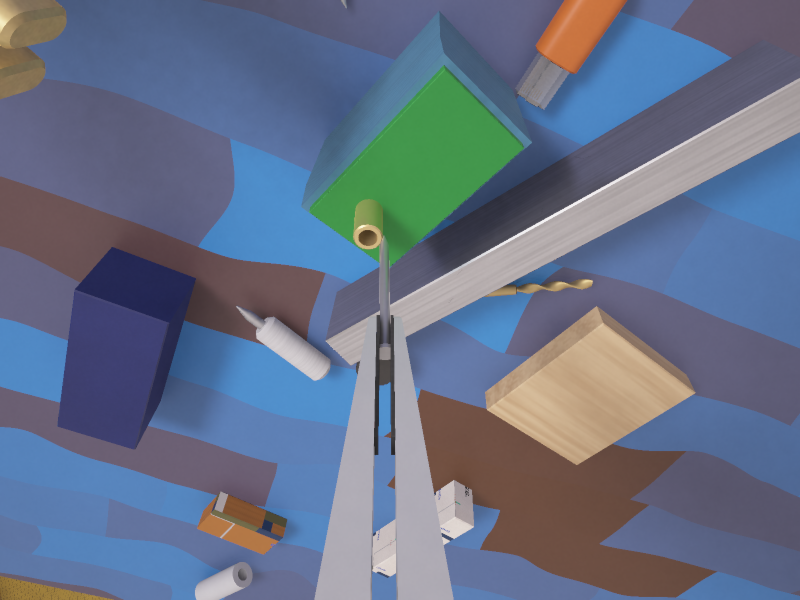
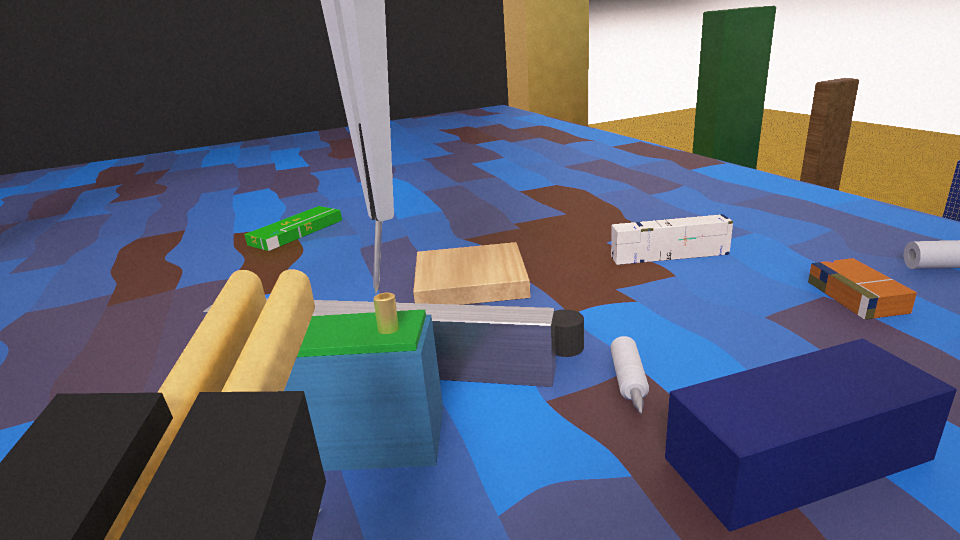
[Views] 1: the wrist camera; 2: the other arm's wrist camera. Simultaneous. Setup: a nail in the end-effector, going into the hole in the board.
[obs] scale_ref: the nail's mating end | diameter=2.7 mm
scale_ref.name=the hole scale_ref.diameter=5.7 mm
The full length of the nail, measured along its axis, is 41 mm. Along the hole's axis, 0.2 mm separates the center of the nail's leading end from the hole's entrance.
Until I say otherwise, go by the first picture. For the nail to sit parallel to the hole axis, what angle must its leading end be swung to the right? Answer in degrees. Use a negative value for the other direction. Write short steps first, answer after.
Leading end at (384, 235)
30 mm back along its center line: (384, 319)
If it were straight, that would be at (383, 302)
The difference has a component of 2.0 px to the right
At about 3.93 px/mm, that's 2.0 / 3.93 = 0.5 mm
Its back end leans asin(0.5 / 30) = 1° that way, so its leading end points to the left
Final answer: 1
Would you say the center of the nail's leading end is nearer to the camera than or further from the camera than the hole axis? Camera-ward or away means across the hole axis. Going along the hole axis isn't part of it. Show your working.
The first picture: leading end at (384, 235), hole at (367, 238)
The second picture: leading end at (375, 293), hole at (383, 296)
Let g be the gap along the axis, d the offset away from the first picture's camera, and s the offset to the right in the first picture
s ≈ 4.7 mm
In the first picture it looks -0.9 mm out along the axis: 0.56 g + 0.83 d - 0.02 s = -0.9
In the second picture it looks 1.5 mm out along the axis: 0.94 g + 0.16 d + 0.31 s = 1.5
Solving: g = 0.2 mm, d = -1.1 mm
Final answer: nearer
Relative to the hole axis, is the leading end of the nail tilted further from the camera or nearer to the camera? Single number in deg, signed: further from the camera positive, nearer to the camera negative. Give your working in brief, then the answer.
If it were straight, the nail would be seen about 34° from end-on
It's seen about 46° from end-on
Its back end leans 46 - 34 = 12° further from the camera, so its leading end points nearer to the camera
Final answer: -12
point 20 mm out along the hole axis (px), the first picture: (366, 280)
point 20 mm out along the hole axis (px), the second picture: (377, 248)
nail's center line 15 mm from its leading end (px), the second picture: (377, 257)
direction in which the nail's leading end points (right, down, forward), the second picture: [-0.08, 0.98, 0.19]
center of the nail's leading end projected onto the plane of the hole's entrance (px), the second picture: (375, 294)
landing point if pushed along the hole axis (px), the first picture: (384, 235)
